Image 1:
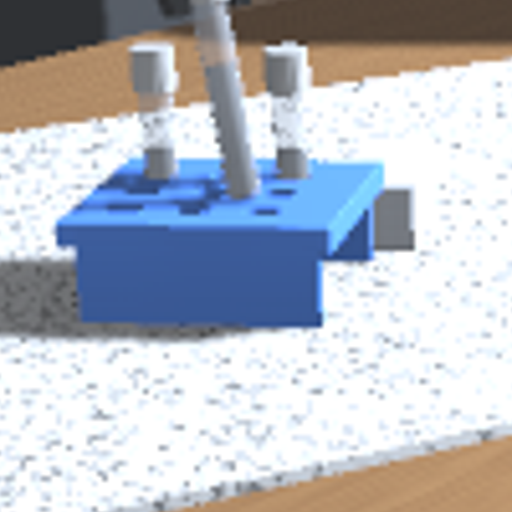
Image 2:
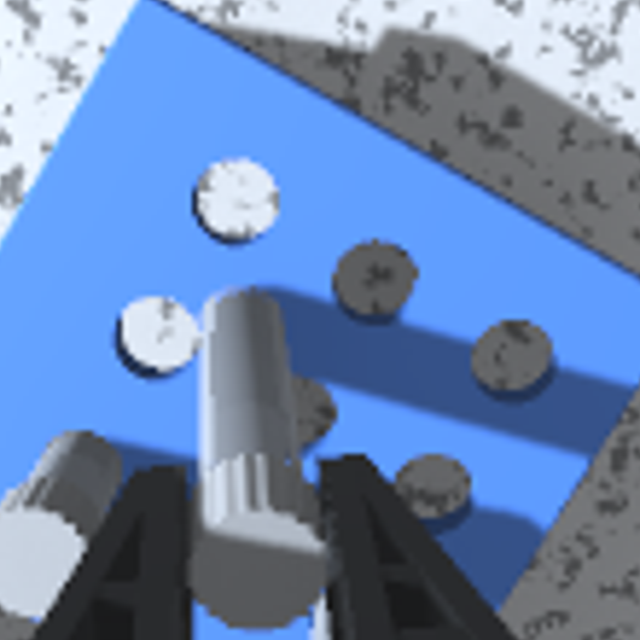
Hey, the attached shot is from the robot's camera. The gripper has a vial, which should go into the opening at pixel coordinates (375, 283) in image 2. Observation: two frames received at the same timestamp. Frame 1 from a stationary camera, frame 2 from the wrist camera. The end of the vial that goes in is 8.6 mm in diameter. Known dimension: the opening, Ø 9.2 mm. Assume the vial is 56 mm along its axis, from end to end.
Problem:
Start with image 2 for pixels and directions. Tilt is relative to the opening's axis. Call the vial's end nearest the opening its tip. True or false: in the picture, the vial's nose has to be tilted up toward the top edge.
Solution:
False
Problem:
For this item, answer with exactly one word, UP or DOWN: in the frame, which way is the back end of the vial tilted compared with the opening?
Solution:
DOWN
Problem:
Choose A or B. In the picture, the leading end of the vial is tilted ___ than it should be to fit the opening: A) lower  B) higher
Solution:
B
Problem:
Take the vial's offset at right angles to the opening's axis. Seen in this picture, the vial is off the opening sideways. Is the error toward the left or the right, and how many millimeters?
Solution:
Toward the left, 13.9 mm
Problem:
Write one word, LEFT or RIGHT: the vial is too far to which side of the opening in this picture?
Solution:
LEFT
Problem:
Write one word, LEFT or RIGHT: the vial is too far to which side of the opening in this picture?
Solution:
LEFT
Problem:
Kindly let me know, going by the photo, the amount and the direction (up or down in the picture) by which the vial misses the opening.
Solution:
Down, 3.7 mm
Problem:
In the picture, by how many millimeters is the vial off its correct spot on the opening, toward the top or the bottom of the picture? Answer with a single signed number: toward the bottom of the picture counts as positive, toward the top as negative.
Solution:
+3.7 mm
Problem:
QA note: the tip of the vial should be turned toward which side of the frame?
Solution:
Right
